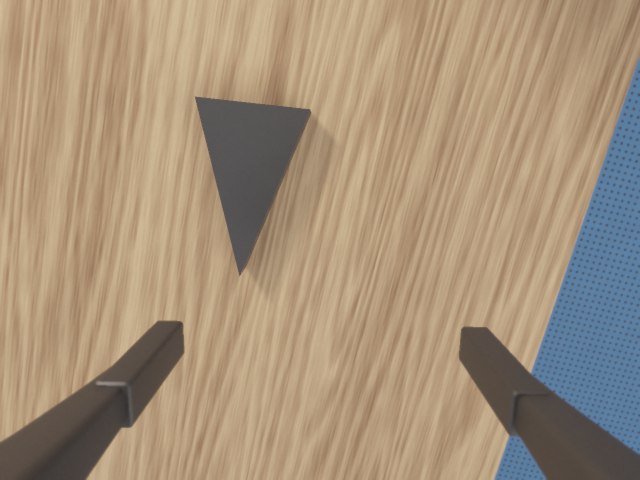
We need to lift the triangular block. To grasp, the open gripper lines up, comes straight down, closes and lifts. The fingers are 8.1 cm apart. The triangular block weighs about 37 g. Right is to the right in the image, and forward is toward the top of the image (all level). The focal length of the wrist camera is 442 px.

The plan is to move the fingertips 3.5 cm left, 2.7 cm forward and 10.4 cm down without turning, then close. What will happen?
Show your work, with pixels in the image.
Open fingertips: [176, 205] and [333, 208]
Their height above the table: 0.7 cm
Way in: clear.
The fingers overlap it by 1.1 cm from their tips.
Width at the pads: 2.4 cm
Once gripped, the pads press on it about 20° from head-on.
Weight: about 37 g
Center of mass: [251, 163], 2.2 cm horizontally from the middle of where it's gripped
The pads can hold that.
Answer: It's held firmly, and lifts cleanly.
